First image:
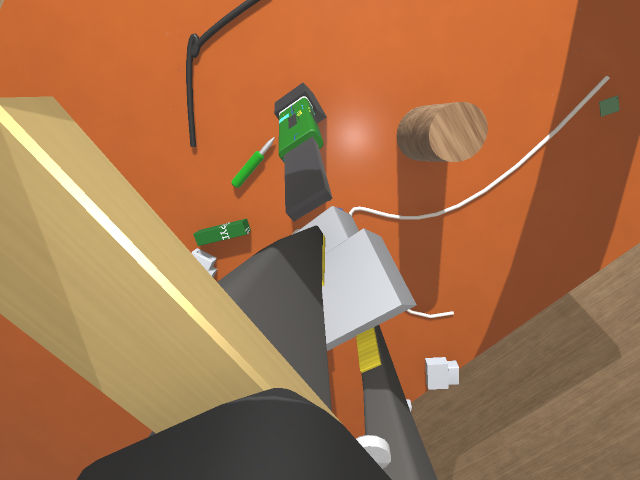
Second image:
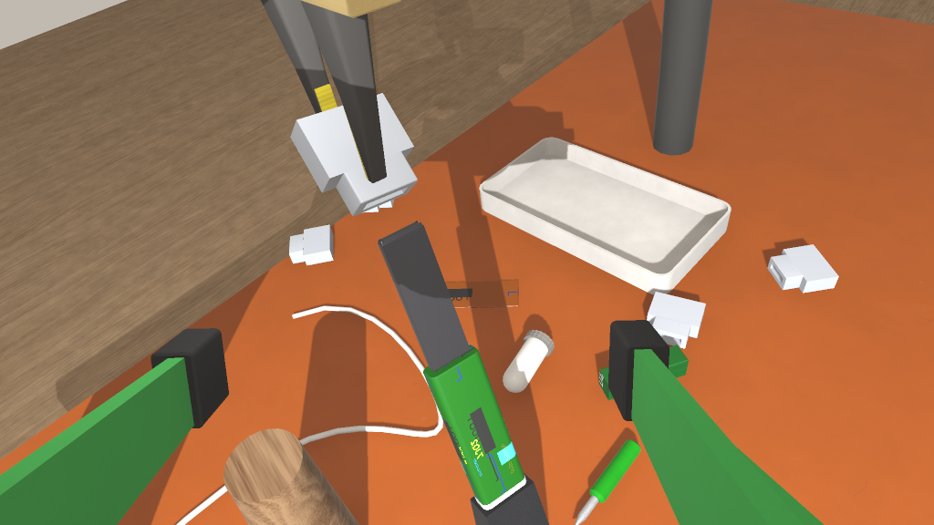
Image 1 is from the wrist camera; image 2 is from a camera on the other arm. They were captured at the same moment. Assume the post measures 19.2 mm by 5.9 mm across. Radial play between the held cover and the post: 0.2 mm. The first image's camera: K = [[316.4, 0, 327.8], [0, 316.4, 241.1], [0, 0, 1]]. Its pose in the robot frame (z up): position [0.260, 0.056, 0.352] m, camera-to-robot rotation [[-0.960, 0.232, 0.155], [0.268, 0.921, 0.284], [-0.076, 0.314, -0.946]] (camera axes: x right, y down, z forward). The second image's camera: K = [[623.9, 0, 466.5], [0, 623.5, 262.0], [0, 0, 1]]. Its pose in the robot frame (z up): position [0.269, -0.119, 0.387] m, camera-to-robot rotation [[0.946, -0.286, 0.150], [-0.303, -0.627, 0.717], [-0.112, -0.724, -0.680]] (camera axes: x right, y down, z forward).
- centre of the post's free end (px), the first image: [309, 207]
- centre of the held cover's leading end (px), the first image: [314, 230]
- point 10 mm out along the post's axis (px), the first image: [310, 220]
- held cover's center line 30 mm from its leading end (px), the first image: [345, 305]
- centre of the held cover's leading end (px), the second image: [385, 198]
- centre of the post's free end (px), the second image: [399, 231]
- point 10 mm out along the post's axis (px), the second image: [390, 208]
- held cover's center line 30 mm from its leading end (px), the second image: [348, 134]
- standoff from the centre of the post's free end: 14.0 mm
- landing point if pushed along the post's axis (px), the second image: [398, 229]
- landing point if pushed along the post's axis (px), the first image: [311, 211]
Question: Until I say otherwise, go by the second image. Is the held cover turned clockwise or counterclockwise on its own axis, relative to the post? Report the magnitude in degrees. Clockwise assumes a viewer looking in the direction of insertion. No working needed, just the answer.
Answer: counterclockwise, 11 degrees
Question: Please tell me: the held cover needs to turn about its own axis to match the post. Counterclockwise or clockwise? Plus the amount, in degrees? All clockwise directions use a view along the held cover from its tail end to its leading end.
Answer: clockwise, 11 degrees
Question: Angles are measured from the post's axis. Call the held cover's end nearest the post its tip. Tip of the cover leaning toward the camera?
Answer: Yes
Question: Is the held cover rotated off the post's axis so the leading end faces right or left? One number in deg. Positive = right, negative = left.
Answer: 8
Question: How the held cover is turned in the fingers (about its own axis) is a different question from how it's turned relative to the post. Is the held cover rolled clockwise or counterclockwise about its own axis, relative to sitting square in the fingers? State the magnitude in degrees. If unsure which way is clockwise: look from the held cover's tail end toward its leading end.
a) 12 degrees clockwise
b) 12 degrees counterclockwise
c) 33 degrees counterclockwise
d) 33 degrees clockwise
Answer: b
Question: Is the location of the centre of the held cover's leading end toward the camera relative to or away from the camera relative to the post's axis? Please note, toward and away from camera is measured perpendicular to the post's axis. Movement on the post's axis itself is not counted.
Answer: away
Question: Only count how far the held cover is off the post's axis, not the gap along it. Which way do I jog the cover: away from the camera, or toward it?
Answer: toward
